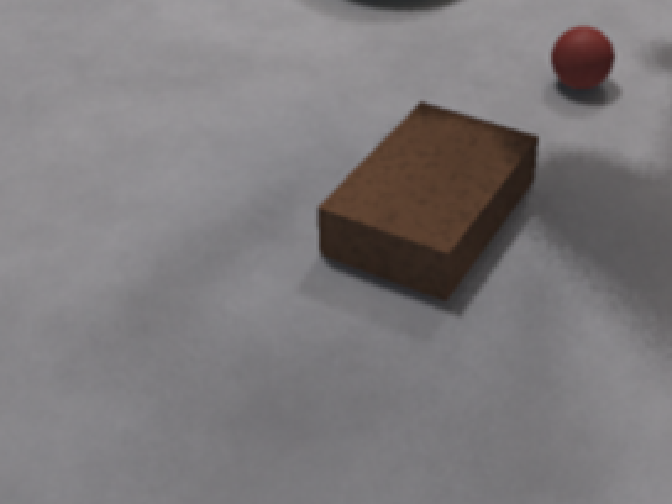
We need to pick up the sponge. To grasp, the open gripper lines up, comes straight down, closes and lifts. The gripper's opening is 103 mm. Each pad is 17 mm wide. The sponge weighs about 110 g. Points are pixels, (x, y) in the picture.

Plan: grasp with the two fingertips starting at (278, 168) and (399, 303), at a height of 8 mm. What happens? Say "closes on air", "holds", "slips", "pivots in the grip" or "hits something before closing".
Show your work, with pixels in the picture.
Way in: clear.
The fingers overlap it by 18 mm from their tips.
They meet a corner or a slope.
That's too steep for friction to hold.
Answer: slips
